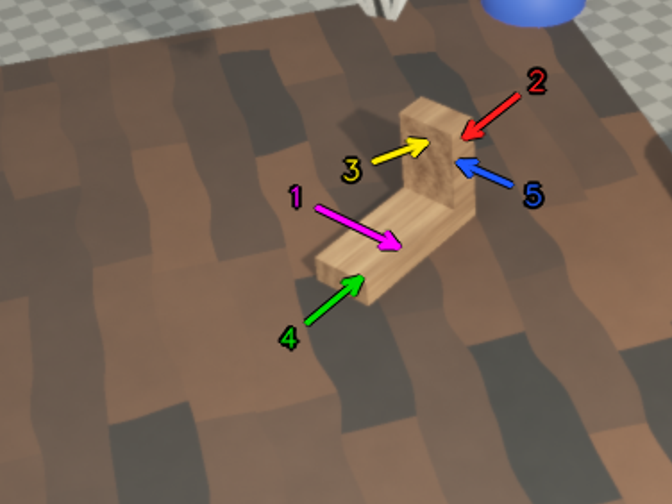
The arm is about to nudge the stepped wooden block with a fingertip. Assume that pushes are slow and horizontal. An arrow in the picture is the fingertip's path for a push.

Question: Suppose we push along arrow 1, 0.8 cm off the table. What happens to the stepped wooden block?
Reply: It slides, and turns counterclockwise by about 40° (seen from above).
